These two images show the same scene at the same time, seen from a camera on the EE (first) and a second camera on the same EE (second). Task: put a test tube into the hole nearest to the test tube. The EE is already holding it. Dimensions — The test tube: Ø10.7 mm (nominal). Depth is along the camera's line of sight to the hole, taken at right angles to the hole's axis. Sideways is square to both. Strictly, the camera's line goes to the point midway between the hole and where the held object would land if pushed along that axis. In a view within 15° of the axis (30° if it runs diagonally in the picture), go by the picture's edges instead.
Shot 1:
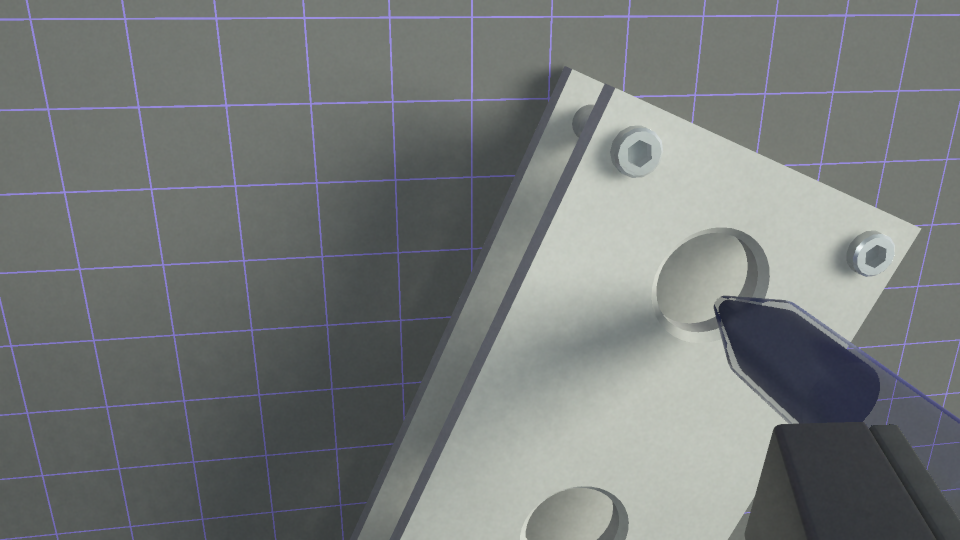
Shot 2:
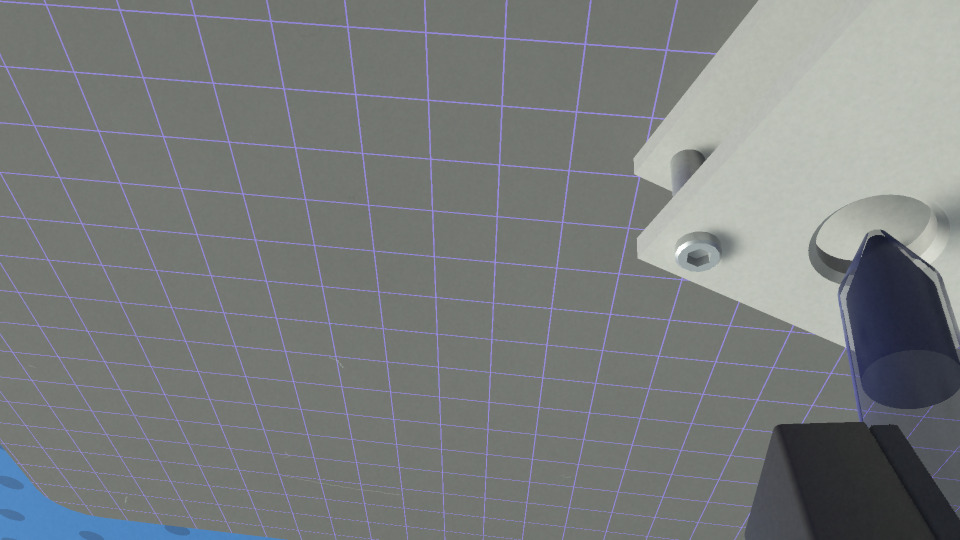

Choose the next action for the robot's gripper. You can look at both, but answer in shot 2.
Tilt the test tube's rear end 3 deg right and 5 deg farther from the camera, pivoting on its tip. Move the test tube 2.4 mm farther from the camera. Then guide it straight in.
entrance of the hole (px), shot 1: (711, 286)
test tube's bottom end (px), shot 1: (722, 304)
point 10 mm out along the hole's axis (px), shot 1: (749, 319)
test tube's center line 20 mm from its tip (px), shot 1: (825, 388)
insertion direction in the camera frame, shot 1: [-0.17, -0.36, 0.92]
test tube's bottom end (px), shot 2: (876, 237)
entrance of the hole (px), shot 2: (877, 243)
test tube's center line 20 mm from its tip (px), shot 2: (906, 362)
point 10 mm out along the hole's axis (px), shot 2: (898, 303)
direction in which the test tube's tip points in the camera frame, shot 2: [0.21, -0.67, 0.71]
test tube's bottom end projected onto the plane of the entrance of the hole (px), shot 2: (873, 230)
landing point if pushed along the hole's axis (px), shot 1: (718, 300)

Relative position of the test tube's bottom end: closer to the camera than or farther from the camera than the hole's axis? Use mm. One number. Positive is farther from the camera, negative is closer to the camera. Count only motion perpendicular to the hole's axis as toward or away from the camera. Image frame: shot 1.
2.2
